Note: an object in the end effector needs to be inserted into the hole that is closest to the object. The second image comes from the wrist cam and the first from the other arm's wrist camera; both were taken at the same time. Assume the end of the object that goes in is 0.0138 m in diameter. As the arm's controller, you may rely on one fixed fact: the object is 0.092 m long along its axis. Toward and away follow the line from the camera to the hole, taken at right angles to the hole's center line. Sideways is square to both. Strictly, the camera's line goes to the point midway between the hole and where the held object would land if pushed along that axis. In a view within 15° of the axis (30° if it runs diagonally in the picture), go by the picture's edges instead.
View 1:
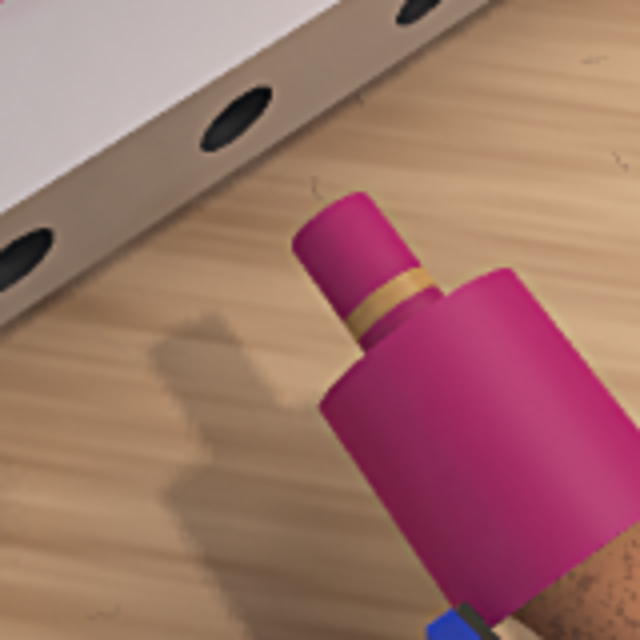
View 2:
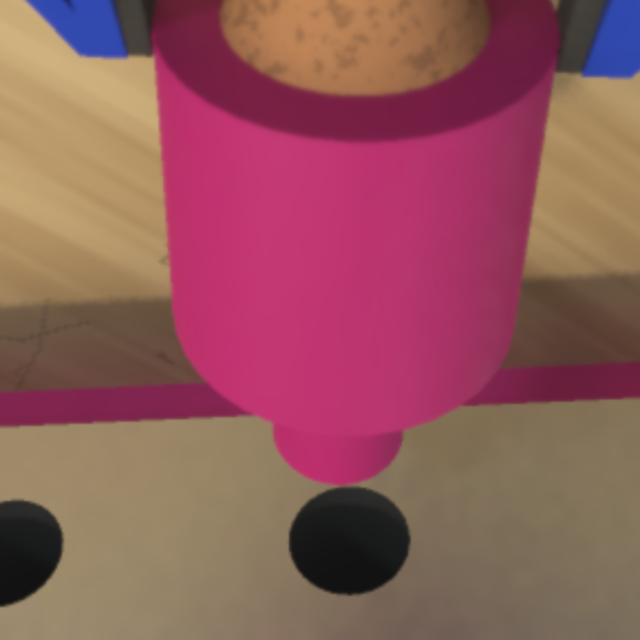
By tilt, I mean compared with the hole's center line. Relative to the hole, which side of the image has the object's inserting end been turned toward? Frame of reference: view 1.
Right

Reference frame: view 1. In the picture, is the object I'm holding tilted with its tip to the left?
No
